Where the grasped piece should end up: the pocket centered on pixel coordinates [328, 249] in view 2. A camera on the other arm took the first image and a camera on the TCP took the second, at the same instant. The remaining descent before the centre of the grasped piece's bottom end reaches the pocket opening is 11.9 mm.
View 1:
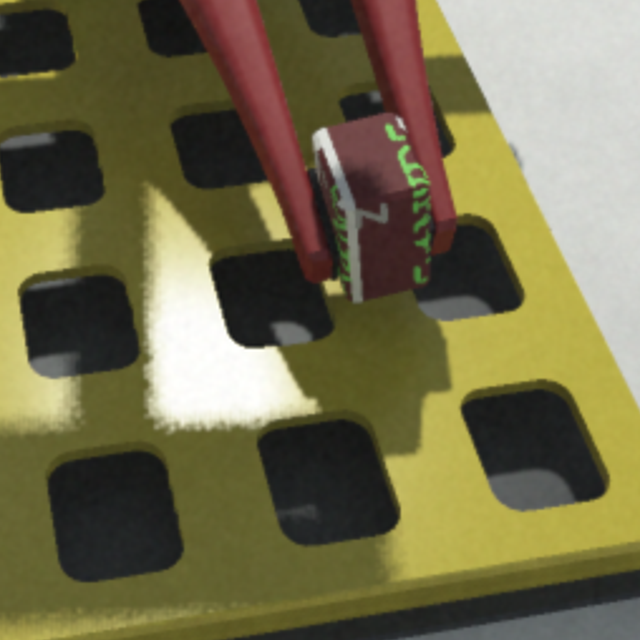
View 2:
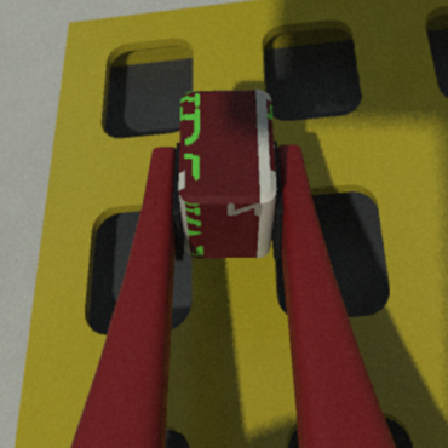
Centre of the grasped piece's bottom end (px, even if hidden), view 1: [375, 257]
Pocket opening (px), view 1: [271, 292]
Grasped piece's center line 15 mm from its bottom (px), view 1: [371, 199]
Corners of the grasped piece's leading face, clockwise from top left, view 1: [326, 230], [396, 213], [426, 285], [352, 303]
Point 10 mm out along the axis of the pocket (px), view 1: [274, 257]
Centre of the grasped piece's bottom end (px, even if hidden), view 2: [227, 205]
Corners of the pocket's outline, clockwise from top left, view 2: [270, 191], [374, 182], [394, 314], [278, 322]
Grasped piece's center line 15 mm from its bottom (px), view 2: [227, 169]
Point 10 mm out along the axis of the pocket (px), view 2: [324, 227]
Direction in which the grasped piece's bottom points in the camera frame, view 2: [0.01, 0.60, 0.80]
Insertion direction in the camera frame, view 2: [0.17, 0.62, 0.76]
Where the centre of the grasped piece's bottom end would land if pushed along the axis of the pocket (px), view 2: [237, 232]
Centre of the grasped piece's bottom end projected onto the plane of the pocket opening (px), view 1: [367, 299]

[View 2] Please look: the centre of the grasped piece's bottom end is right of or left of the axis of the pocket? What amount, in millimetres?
17 mm left

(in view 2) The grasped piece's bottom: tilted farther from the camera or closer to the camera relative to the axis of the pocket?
Farther

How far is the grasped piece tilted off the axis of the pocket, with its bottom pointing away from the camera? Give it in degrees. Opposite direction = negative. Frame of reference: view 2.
4

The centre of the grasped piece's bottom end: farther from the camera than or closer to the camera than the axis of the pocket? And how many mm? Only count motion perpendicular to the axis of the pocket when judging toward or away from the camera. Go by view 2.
8 mm farther

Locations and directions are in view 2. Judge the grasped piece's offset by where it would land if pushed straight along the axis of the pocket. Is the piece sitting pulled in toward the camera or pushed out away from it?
Pushed out away from the camera, 8 mm.

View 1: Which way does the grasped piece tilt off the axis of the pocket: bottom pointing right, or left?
Right

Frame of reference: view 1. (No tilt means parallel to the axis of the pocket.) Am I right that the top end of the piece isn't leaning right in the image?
Yes
